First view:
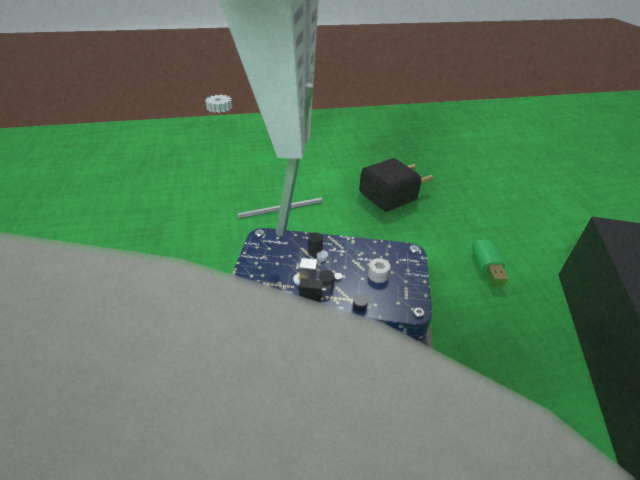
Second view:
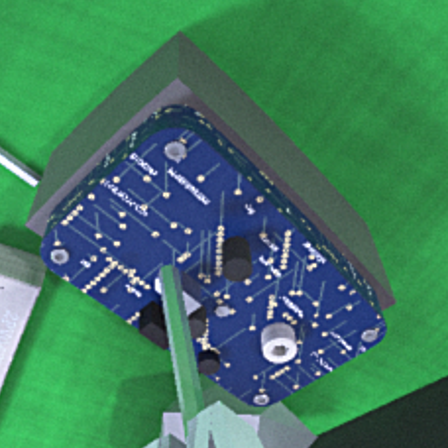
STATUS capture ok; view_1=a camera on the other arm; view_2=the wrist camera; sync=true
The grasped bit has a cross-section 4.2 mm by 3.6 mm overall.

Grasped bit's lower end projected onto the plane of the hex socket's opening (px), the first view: (281, 249)
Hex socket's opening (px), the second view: (280, 351)
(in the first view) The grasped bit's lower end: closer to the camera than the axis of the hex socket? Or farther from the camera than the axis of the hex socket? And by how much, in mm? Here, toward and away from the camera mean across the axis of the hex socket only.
Farther, 6 mm
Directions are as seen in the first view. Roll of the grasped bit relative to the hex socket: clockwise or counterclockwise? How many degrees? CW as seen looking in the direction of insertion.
Can't tell exactly from this view: somewhere between 10° clockwise and 21° counterclockwise. I'd look again from closer, or from another side.
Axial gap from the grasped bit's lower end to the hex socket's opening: 9 mm
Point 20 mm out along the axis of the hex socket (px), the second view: (289, 412)
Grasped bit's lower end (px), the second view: (168, 270)
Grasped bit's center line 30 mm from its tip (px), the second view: (188, 388)
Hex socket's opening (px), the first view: (380, 264)
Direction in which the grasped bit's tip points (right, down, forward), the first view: [-0.20, 0.74, 0.64]
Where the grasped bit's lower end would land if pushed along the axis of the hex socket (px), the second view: (168, 246)
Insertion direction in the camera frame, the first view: [-0.02, 0.76, 0.65]
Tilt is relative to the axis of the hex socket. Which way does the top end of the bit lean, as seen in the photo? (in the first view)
Right
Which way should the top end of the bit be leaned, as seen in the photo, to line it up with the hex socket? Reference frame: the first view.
Left
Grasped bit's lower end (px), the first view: (280, 233)
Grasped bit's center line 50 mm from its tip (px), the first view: (300, 121)
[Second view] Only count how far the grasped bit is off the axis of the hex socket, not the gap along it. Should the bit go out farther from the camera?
Yes
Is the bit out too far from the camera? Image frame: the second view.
No
